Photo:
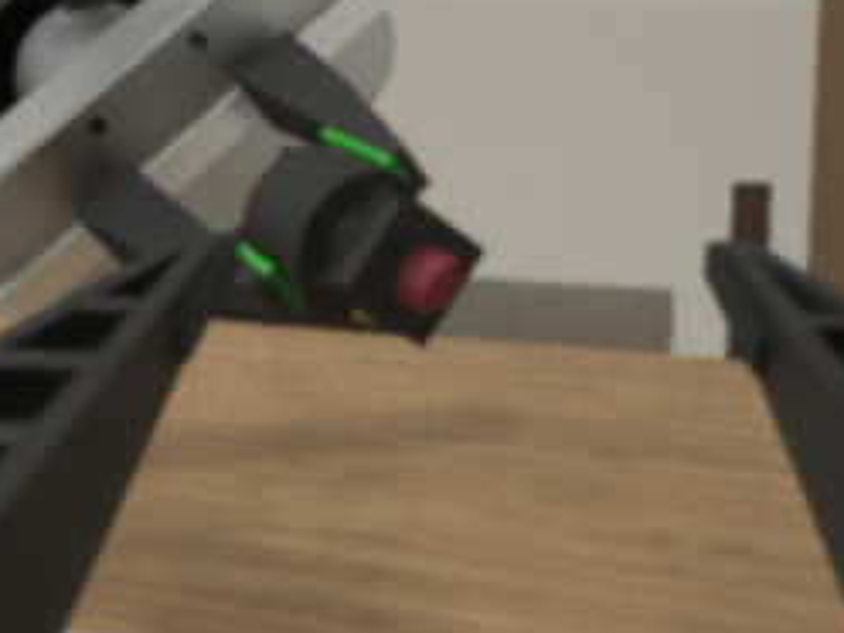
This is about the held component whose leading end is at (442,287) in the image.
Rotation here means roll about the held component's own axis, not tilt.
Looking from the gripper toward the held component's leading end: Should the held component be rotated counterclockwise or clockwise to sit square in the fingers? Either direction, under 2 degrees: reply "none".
counterclockwise
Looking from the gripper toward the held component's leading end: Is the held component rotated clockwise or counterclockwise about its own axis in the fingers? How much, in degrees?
clockwise, 16 degrees
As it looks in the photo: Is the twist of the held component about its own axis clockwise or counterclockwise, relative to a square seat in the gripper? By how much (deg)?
counterclockwise, 16 degrees
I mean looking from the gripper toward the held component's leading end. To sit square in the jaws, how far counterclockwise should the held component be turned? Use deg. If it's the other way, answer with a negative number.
16
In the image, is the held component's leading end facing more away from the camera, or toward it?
toward
